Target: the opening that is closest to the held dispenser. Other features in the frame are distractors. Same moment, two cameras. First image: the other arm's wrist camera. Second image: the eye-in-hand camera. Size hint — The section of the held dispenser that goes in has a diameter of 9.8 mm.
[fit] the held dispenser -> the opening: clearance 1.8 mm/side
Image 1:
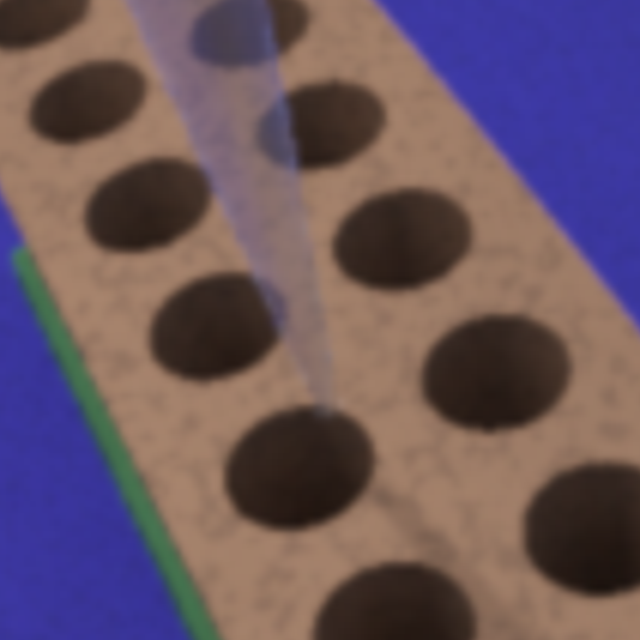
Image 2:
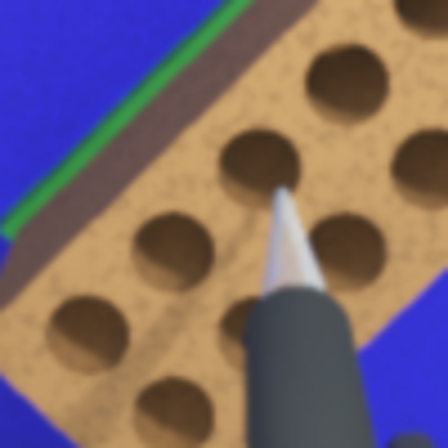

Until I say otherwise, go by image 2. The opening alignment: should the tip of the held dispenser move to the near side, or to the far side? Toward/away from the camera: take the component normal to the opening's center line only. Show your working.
Image 2: tip at (281,194), opening at (259,169)
Image 1: tip at (328,407), opening at (299,466)
Let g be the gap along the axis, d the offset away from image 2's camera, and s the offset to the right in image 2
s ≈ 3.0 mm
In image 2 it looks 4.1 mm out along the axis: 0.29 g + 0.96 d - 0.02 s = 4.1
In image 1 it looks 3.8 mm out along the axis: 0.62 g - 0.41 d + 0.67 s = 3.8
Solving: g = 4.8 mm, d = 2.9 mm
=> Near side
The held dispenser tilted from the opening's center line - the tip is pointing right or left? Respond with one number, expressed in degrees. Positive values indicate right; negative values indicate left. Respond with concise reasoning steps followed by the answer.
Tip at (281,194)
50 mm back along its center line: (296,325)
If it were straight, that would be at (296,325)
The difference has a component of 0.0 px left
At about 8.44 px/mm, that's 0.0 / 8.44 = 0.0 mm
Its back end leans asin(0.0 / 50) = 0° that way
=> 0
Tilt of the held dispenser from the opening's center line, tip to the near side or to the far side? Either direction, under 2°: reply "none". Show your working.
If it were straight, the held dispenser would be seen about 18° from end-on
It's seen about 18° from end-on
Its back end leans 18 - 18 = 0°
=> none
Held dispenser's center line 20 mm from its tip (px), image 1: (277,246)
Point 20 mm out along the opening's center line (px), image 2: (262,210)
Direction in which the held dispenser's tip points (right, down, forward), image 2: [0.00, -0.12, 0.99]
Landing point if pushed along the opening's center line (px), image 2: (280,185)
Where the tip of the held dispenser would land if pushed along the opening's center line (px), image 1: (339,441)
